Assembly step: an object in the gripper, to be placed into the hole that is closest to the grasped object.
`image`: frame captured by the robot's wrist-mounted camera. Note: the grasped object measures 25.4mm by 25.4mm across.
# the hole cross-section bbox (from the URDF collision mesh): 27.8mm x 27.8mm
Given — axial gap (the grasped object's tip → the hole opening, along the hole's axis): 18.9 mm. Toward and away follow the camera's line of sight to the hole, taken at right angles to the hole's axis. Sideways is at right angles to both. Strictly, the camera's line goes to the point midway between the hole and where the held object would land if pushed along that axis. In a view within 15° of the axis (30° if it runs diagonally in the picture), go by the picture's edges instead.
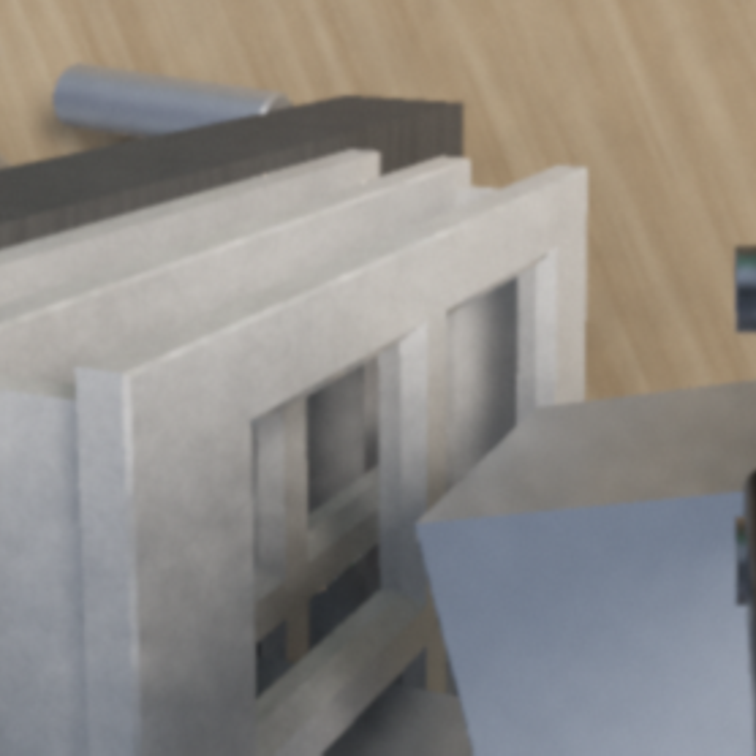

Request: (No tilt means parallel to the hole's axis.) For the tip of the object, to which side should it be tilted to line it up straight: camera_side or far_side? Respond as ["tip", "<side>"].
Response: ["tip", "camera_side"]
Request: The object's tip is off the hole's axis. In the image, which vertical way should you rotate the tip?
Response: Up
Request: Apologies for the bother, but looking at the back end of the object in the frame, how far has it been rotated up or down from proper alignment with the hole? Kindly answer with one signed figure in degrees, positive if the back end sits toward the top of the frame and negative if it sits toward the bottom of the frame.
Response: +12°
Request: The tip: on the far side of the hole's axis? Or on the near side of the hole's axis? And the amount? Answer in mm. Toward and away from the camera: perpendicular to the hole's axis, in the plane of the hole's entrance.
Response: near side, 3 mm
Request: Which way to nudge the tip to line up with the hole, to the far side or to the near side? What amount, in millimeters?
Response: far side, 3 mm
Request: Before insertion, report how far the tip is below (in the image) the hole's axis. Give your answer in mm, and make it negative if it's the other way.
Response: 4
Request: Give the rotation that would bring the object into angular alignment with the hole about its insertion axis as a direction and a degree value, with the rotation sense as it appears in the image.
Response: clockwise 3 deg
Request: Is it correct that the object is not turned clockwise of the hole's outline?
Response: Yes
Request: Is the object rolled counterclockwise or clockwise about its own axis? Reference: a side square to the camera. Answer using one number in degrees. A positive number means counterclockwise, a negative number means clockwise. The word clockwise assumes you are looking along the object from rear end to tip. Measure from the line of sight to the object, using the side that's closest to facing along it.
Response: 26
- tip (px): (510, 594)
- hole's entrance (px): (349, 524)
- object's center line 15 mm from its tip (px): (665, 582)
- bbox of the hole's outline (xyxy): [264, 344, 418, 736]
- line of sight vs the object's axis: 62 deg
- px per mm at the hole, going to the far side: 4.9
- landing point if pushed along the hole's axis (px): (324, 561)
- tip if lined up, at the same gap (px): (530, 554)
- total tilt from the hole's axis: 14 deg
